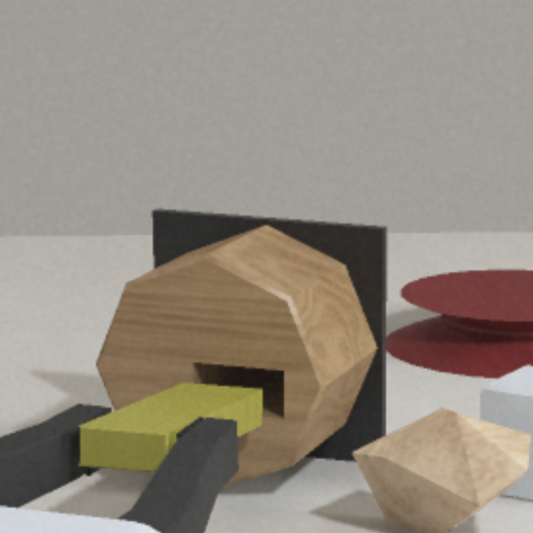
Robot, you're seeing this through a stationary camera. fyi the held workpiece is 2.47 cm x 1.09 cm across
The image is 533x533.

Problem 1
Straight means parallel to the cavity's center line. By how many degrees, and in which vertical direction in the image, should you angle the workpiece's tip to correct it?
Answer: 6° up

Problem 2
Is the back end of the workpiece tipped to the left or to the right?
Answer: right

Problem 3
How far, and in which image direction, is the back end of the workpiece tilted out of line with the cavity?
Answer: 3° to the right

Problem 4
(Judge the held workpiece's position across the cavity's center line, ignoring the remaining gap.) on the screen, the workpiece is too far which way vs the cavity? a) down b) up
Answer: a

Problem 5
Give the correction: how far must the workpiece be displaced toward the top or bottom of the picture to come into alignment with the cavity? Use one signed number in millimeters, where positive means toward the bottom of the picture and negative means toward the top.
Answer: -2.7 mm

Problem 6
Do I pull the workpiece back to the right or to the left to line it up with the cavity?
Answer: right

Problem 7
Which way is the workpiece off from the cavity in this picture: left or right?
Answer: left

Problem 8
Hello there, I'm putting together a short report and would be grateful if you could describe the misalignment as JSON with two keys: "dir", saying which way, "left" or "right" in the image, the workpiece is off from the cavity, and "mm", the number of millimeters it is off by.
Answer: {"dir": "left", "mm": 2.8}
